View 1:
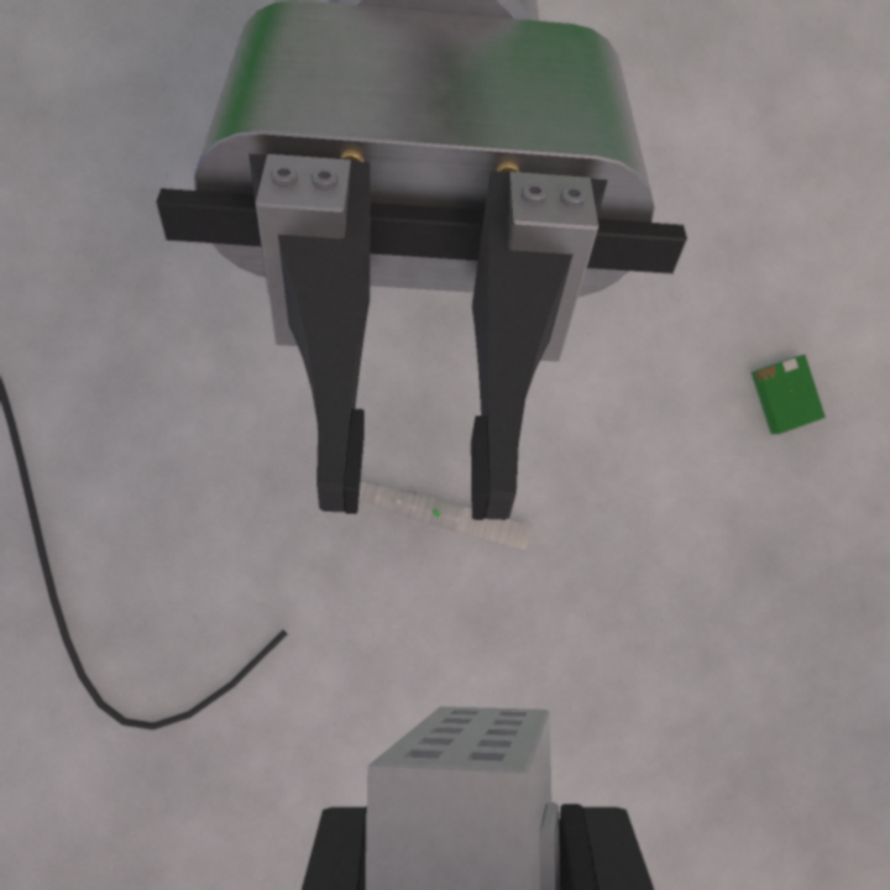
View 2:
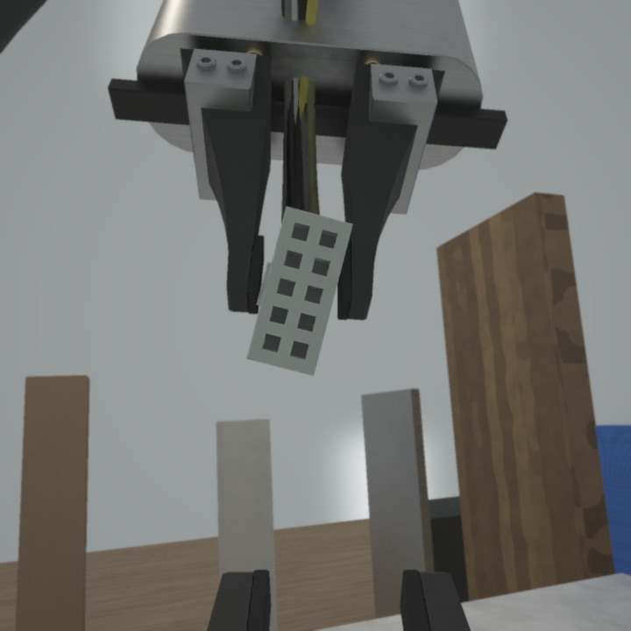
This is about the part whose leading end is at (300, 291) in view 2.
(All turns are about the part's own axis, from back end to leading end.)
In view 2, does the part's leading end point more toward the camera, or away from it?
Toward

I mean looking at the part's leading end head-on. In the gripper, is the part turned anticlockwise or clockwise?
Clockwise
